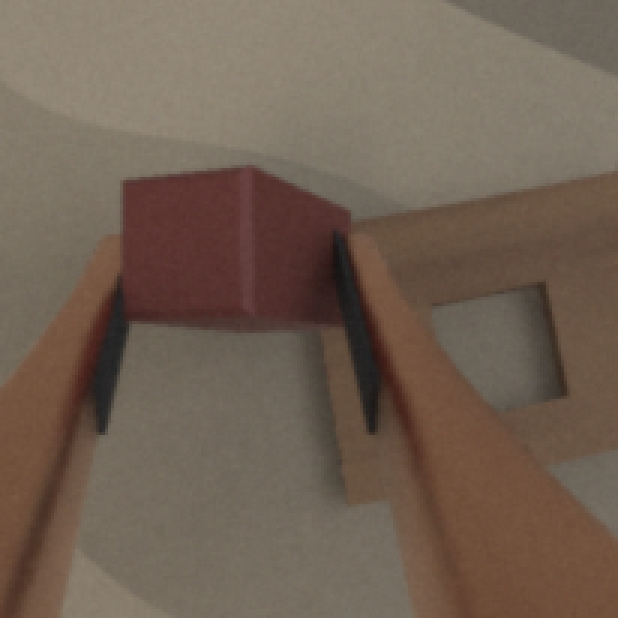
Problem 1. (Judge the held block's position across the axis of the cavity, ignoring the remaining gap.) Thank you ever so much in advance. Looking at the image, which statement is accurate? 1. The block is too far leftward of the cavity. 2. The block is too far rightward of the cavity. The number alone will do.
1
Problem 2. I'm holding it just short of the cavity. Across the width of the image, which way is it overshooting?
To the left.
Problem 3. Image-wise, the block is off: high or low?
High
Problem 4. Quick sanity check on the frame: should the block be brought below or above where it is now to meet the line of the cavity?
Below
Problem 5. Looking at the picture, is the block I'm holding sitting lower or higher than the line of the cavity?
higher
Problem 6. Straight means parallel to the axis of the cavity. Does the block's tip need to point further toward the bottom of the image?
Yes
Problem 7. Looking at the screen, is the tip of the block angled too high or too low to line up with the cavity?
Too high
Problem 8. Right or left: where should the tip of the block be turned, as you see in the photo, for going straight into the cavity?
left
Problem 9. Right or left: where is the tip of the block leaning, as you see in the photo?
right
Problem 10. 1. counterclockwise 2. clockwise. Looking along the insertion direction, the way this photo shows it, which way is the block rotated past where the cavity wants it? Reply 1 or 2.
2
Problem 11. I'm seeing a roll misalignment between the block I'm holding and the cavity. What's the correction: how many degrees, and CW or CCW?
8° CCW
